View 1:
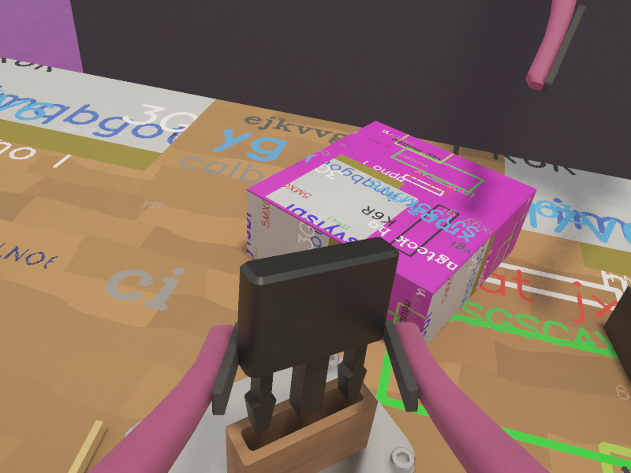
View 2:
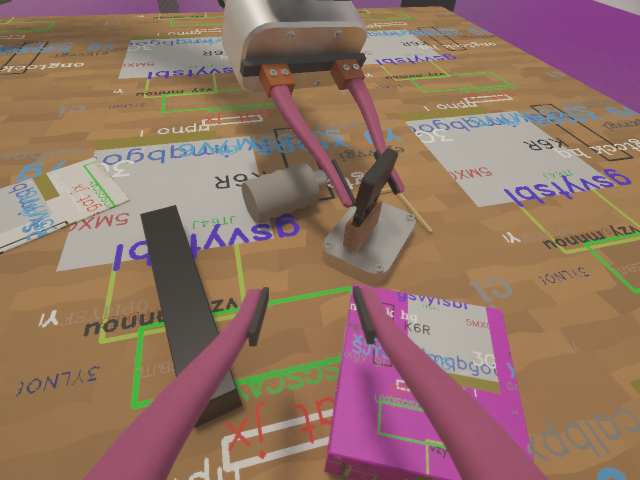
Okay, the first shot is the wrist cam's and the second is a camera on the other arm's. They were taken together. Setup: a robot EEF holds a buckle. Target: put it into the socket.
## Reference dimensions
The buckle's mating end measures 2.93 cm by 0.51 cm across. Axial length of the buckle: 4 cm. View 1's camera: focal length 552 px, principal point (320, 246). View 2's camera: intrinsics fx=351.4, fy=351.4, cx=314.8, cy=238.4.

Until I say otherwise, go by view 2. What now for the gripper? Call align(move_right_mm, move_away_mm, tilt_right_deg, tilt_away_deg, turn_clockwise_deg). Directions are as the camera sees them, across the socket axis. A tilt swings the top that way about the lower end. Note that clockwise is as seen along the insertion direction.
align(-0.1, 0.1, -6, 9, -1)
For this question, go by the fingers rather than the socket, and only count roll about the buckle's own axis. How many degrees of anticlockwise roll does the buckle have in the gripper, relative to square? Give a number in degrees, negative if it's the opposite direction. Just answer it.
29
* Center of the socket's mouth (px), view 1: (304, 414)
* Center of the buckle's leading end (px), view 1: (305, 407)
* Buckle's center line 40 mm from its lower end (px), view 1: (324, 255)
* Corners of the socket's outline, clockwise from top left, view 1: (239, 430), (351, 381), (365, 399), (250, 452)
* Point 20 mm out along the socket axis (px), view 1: (311, 358)
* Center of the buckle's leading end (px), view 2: (365, 209)
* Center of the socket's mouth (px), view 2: (364, 212)
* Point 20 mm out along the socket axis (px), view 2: (369, 188)
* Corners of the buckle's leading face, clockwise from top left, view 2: (371, 195), (378, 199), (359, 224), (352, 220)
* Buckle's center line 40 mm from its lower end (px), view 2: (381, 164)
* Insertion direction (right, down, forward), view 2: [-0.04, 0.69, 0.72]
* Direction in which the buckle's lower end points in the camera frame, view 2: [-0.10, 0.56, 0.82]
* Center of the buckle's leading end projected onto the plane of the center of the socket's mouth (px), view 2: (364, 212)
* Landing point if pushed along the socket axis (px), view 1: (304, 414)
